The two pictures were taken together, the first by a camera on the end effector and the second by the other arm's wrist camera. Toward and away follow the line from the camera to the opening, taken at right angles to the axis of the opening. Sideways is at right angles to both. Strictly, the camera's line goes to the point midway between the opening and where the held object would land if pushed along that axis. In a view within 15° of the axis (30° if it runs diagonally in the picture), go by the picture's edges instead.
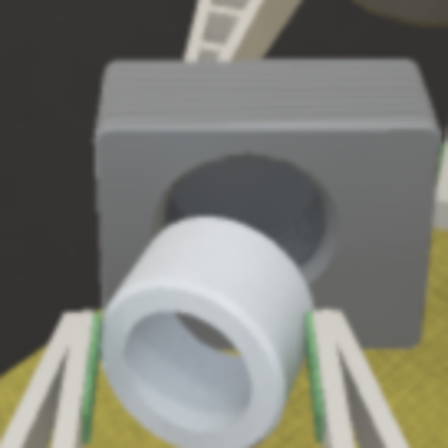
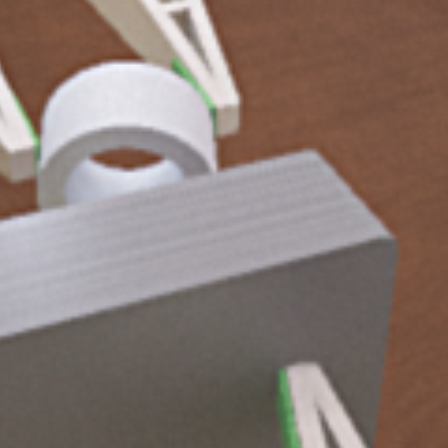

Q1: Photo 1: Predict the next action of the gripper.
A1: Tilt the held bushing's rear end 21 deg to the right and 7 deg further from the camera, pivoting on its leading end. Shift the held bushing 3.8 mm to the right and 4.4 mm further from the camera. Then guide it straight in.

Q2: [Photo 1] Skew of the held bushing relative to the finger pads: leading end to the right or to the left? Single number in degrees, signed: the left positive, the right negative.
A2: -21

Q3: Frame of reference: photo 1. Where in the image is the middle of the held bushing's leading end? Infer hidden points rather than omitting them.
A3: (225, 300)

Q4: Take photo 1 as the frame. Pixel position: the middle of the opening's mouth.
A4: (245, 231)

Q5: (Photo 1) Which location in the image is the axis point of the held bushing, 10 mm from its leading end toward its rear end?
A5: (202, 343)

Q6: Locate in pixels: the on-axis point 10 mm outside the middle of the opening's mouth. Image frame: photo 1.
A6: (248, 273)

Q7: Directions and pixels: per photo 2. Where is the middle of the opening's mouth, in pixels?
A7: (151, 308)

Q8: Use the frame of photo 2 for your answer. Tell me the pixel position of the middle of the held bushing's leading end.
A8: (127, 195)

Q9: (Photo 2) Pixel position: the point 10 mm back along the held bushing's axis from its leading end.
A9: (127, 152)

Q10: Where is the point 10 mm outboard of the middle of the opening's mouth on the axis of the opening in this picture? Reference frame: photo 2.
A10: (126, 263)

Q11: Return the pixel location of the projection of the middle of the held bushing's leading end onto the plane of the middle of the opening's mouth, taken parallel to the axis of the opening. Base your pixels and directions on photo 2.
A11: (178, 277)

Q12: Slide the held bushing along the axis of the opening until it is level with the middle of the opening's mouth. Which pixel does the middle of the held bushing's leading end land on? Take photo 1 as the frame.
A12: (222, 211)

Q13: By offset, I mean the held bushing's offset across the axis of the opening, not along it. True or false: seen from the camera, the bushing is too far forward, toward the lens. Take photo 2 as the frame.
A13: True
